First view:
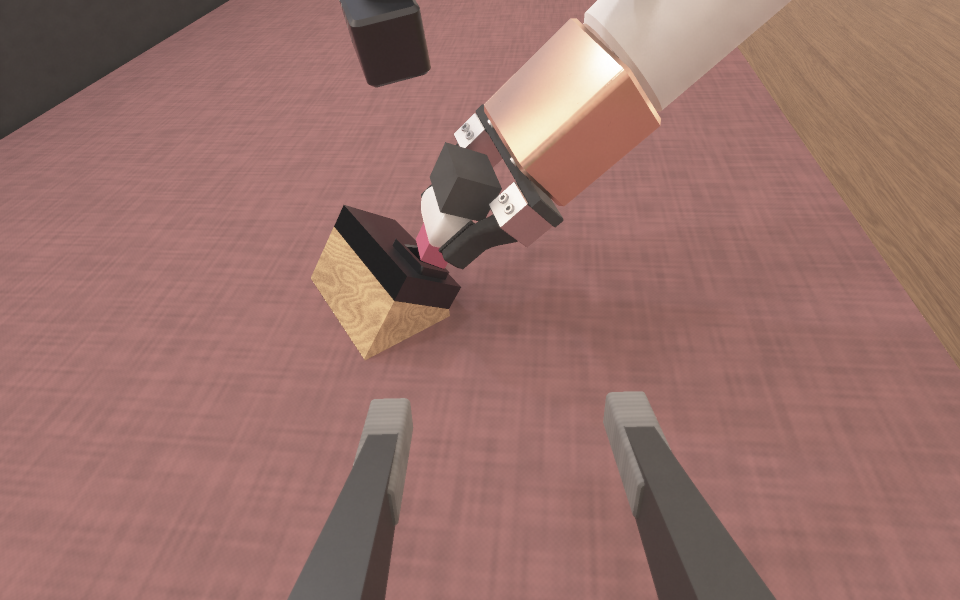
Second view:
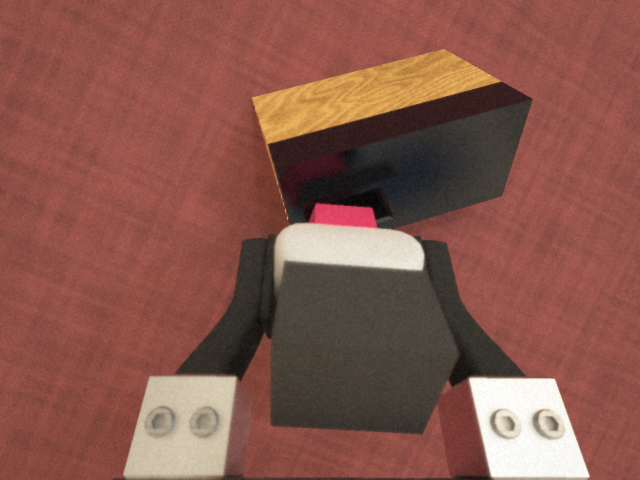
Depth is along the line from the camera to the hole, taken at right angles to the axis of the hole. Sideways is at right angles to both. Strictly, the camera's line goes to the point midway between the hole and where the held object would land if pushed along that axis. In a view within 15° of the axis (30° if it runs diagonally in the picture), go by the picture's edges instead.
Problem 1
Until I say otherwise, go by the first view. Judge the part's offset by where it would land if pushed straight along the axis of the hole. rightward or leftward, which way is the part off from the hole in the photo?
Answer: rightward
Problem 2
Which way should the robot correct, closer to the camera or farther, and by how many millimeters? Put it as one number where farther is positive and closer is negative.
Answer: +6 mm
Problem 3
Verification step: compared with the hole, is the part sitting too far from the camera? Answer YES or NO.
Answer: NO
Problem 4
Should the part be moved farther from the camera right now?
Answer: Yes
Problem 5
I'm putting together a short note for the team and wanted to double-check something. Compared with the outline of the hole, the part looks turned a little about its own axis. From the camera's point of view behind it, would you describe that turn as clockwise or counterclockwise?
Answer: Clockwise
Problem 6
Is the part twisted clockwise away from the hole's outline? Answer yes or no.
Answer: Yes
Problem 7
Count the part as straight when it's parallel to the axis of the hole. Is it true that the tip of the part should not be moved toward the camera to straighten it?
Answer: No
